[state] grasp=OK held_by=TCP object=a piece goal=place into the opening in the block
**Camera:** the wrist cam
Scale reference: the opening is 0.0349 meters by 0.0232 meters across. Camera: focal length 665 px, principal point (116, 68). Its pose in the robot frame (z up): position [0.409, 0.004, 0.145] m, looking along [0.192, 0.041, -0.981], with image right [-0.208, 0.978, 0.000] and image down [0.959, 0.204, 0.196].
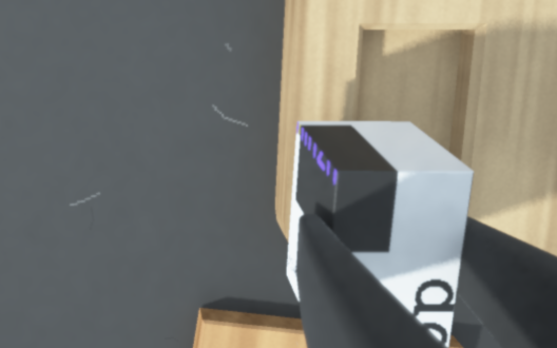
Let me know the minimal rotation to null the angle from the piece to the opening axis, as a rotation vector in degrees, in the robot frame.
[0, -3, 0]
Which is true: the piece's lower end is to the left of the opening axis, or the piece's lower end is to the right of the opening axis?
left
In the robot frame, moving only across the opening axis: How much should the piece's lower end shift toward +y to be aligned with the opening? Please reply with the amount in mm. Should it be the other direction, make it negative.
13.1
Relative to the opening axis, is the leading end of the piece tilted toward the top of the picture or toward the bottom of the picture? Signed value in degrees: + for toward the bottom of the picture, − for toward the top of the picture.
-3
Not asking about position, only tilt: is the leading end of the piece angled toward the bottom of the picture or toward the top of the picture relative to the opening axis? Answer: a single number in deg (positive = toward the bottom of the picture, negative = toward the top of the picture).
-3
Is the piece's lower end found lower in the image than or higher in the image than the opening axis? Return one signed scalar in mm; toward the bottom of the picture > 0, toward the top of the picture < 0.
15.6
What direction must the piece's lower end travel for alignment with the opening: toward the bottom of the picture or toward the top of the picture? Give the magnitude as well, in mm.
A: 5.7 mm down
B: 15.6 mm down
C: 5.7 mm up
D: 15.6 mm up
D
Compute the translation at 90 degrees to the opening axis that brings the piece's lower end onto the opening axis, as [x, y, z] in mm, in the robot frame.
[-18.7, 13.1, 0.0]
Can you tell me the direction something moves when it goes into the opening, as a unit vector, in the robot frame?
[0.00, 0.00, -1.00]
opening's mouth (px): (415, 112)
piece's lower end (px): (345, 199)
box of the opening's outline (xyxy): [354, 30, 479, 190]
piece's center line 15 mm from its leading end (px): (373, 236)
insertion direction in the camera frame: [0.00, -0.20, 0.98]
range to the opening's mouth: 15.4 cm
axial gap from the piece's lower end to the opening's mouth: 9.5 mm
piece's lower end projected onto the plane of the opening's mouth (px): (330, 182)
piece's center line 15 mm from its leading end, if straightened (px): (374, 232)
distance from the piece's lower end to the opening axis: 22.8 mm
